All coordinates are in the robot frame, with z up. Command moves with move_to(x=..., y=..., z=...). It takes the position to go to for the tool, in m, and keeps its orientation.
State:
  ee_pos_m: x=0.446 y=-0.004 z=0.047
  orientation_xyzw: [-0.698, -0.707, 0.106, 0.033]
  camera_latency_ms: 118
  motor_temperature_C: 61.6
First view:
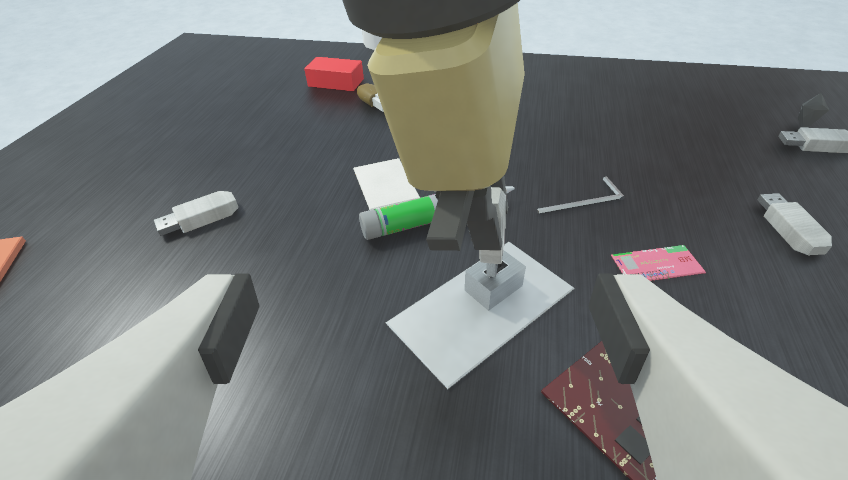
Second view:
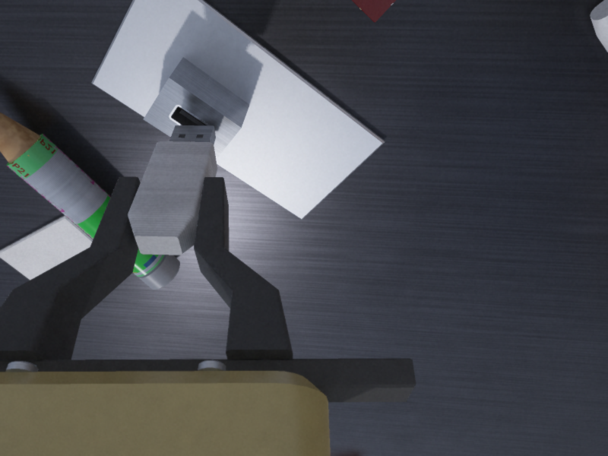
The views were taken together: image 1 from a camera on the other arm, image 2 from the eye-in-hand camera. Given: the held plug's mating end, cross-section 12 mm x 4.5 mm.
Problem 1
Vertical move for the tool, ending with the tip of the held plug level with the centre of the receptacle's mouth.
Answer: move_to(x=0.446, y=-0.004, z=0.045)
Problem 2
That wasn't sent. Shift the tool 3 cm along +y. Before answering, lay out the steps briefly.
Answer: Now at x=0.446 y=-0.004 z=0.047
Move by x=0.000 y=0.030 z=0.000
x: 0.446 + 0.000 = 0.446
y: -0.004 + 0.030 = 0.026
z: 0.047 + 0.000 = 0.047
So: move_to(x=0.446, y=0.026, z=0.047)
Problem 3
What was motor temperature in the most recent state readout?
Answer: 61.6 C
